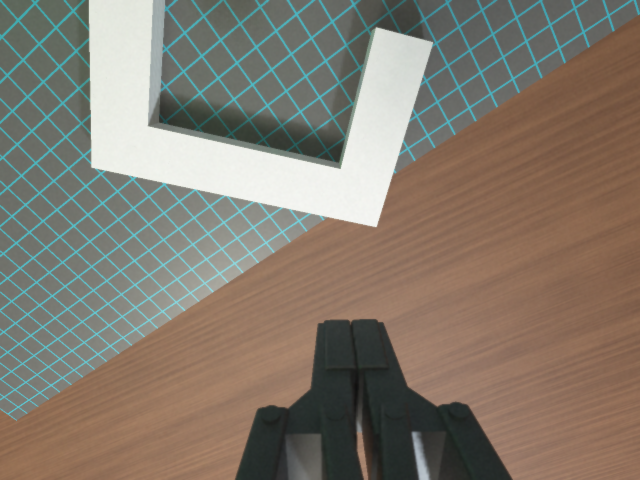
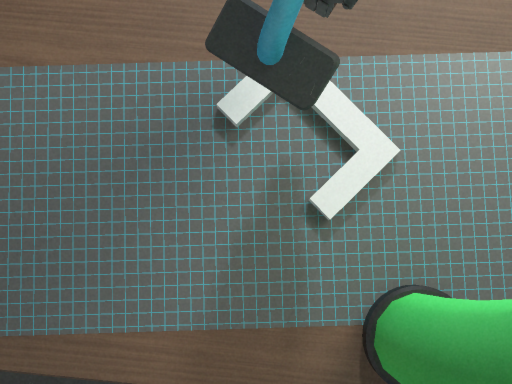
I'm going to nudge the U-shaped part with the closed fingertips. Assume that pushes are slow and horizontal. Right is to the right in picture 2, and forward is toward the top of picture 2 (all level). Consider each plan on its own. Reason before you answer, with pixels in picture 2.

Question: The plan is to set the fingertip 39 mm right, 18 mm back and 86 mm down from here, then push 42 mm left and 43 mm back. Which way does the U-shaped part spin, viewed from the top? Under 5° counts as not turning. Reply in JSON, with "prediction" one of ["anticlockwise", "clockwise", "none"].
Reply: Center of mass: (315, 120)
Path: (356, 59) to (309, 106)
Looking along the push, its line passes 13 mm right of the center of mass.
Pushing on the right turns it counterclockwise.
Answer: {"prediction": "anticlockwise"}

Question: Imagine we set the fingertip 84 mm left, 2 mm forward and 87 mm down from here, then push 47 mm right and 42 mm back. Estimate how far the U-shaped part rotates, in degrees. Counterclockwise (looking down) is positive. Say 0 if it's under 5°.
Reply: Center of mass: (315, 120)
Path: (219, 38) to (272, 83)
The line of the push goes through the center of mass.
That leaves almost no lever to turn it.
Answer: 0

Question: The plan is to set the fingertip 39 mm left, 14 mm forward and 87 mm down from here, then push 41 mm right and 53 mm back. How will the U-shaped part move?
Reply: Center of mass: (315, 120)
Path: (269, 25) to (315, 82)
Looking along the push, its line passes 21 mm left of the center of mass.
Pushing on the left turns it clockwise.
Answer: It slides, and turns clockwise by about 10° (seen from above).
